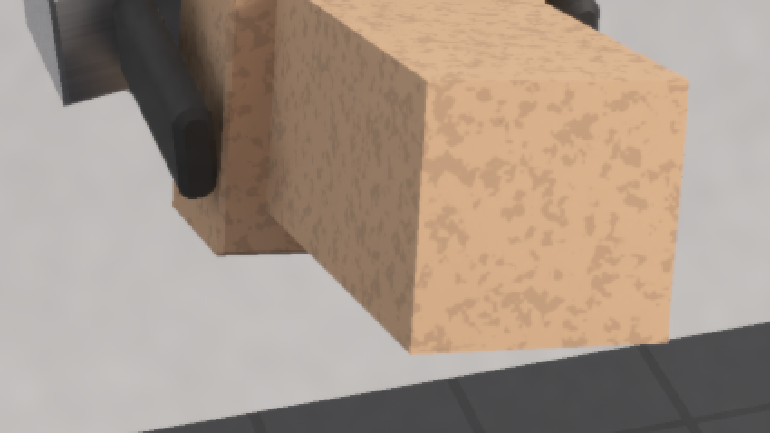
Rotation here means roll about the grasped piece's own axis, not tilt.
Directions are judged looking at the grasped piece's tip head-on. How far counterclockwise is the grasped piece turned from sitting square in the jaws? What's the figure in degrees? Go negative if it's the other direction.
-15

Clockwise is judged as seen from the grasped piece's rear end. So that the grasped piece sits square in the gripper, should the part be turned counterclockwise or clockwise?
clockwise

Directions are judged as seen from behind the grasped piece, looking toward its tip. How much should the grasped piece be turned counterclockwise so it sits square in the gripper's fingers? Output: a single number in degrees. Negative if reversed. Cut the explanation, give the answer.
-15
